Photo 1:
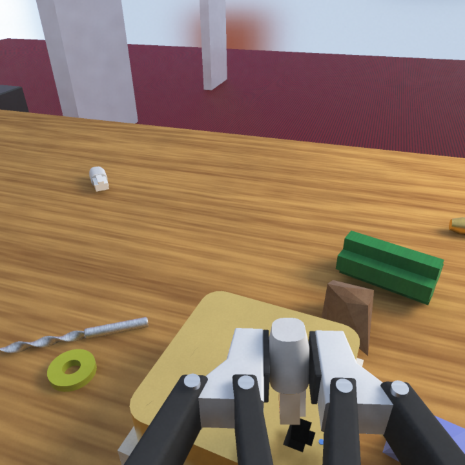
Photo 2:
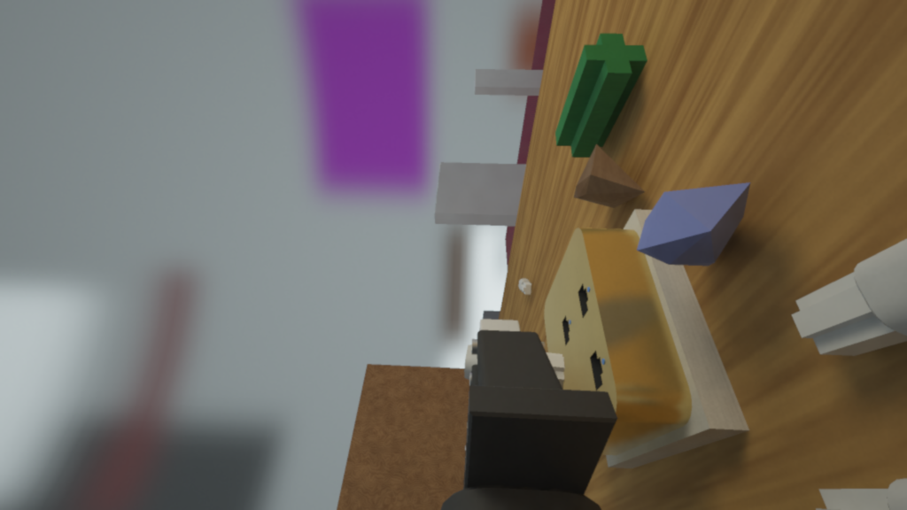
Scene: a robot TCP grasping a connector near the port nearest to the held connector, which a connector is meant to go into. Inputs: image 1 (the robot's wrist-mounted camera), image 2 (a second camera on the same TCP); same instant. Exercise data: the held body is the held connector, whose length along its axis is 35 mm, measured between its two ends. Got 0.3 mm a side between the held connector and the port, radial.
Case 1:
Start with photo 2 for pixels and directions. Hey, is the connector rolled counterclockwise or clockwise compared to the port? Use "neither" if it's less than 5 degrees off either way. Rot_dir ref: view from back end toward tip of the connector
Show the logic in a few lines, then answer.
Across its tip, its midline runs from [561, 360] to [563, 385]
Matched to the port, that would run from [562, 357] to [563, 388]
So it's rolled about 20° counterclockwise
Answer: counterclockwise
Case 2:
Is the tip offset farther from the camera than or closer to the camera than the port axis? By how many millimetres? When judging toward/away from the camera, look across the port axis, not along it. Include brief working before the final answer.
Photo 2: tip at [562, 372], port at [596, 370]
Photo 1: tip at [288, 411], port at [297, 433]
Let g be the gap along the axis, d the offset away from photo 2's camera, and s the offset downward in photo 2
s ≈ 1.3 mm
In photo 2 it looks 11.3 mm out along the axis: 0.94 g + 0.33 d = 11.3
In photo 1 it looks -3.9 mm across the axis (right is positive): -0.87 d - 0.49 s = -3.9
Solving: g = 10.7 mm, d = 3.8 mm
Answer: 3.8 mm farther
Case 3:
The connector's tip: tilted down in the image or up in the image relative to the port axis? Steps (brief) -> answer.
Tip at [562, 372]
30 mm back along its center line: [480, 362]
If it were straight, that would be at [480, 368]
The difference has a component of 6.1 px up in the image
At about 2.79 px/mm, that's 6.1 / 2.79 = 2.2 mm
Its back end leans asin(2.2 / 30) = 4° that way, so its tip points down in the image
Answer: down
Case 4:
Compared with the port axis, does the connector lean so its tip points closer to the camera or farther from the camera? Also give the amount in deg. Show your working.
If it were straight, the connector would be seen about 75° from end-on
It's seen about 83° from end-on
Its back end leans 83 - 75 = 8° farther from the camera, so its tip points closer to the camera
Answer: 8 degrees closer
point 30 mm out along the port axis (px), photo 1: [304, 379]
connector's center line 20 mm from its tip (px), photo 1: [288, 366]
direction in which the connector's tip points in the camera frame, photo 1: [0.06, 0.90, 0.42]
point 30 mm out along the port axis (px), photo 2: [510, 366]
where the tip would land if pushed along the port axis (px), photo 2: [592, 374]
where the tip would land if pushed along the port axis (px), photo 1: [287, 429]
